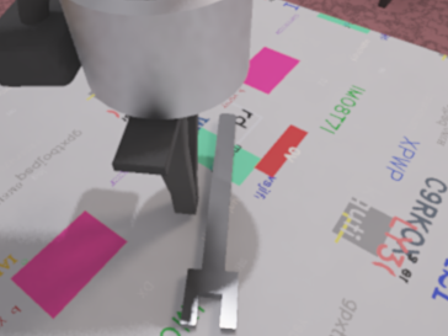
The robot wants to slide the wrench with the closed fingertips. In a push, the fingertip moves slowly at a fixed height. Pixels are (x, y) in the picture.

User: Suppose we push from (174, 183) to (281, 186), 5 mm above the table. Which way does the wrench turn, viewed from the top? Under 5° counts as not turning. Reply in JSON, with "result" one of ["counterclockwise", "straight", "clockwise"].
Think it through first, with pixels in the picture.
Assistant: In the picture, it goes mostly right.
The center of mass is at (218, 211).
The push's line passes above the center of mass.
Pushing right, above the center of mass, turns it clockwise.
Answer: {"result": "clockwise"}
